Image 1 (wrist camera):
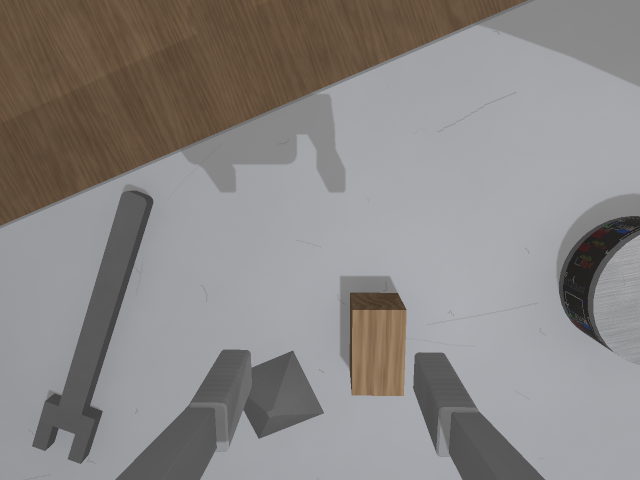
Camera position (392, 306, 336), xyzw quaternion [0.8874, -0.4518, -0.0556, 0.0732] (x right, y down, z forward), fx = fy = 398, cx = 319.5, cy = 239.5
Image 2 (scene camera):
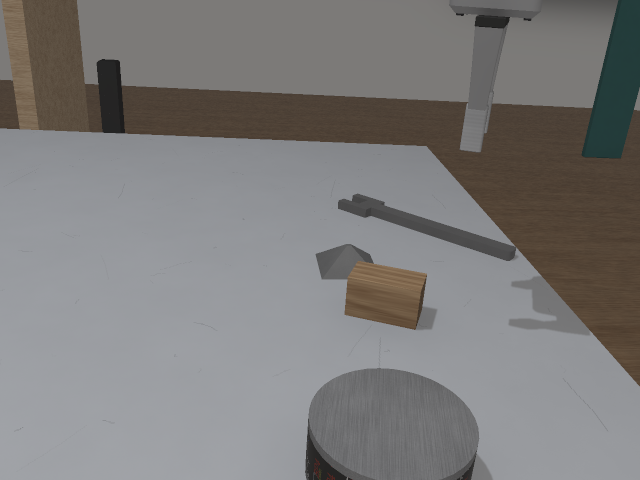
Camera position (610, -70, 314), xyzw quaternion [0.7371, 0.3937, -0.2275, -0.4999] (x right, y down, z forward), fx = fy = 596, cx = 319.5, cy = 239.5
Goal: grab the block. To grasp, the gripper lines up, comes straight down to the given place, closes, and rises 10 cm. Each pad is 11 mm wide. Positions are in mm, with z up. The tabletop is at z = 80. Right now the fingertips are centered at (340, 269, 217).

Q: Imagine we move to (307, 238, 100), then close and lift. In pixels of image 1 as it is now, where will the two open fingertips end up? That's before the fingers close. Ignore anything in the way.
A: (299, 342) and (381, 343)

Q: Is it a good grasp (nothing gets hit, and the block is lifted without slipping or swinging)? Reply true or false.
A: false
